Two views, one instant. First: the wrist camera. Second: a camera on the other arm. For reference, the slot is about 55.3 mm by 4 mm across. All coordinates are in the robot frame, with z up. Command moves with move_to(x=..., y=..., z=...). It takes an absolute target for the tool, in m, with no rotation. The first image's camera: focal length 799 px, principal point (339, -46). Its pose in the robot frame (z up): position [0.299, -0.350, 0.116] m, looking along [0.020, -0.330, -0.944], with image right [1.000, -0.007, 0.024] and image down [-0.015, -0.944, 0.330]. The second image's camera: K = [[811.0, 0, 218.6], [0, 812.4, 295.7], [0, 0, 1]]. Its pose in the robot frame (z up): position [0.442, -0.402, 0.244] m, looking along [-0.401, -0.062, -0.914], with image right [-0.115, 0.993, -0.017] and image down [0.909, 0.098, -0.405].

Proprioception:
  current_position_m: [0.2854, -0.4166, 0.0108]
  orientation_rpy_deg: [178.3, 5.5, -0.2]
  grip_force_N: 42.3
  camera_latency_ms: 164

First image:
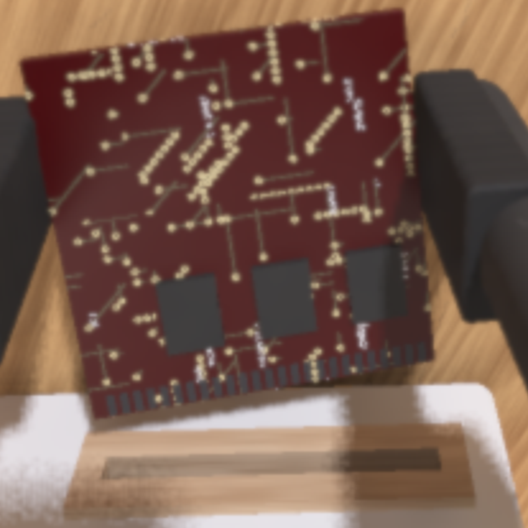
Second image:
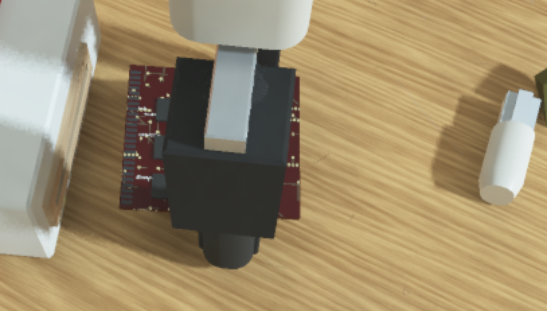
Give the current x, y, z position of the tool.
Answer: [0.2854, -0.4166, 0.0108]
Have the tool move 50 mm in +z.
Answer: move_to(x=0.2854, y=-0.4166, z=0.0608)
